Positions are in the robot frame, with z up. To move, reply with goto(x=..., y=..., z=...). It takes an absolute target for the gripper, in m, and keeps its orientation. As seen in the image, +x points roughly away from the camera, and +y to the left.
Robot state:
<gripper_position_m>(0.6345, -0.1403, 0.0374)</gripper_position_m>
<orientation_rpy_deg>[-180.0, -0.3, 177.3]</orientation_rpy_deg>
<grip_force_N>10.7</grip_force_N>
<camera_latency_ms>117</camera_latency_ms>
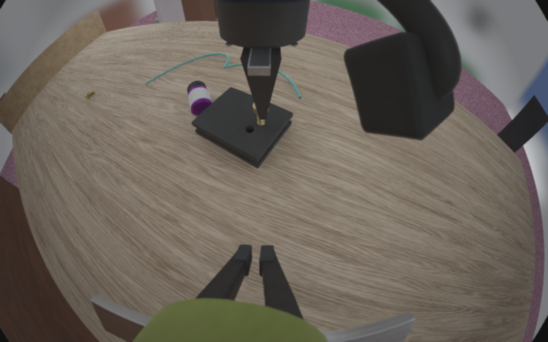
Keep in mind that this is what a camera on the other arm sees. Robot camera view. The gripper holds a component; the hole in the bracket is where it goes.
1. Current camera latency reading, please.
117 ms

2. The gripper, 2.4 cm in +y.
goto(x=0.6345, y=-0.1163, z=0.0374)
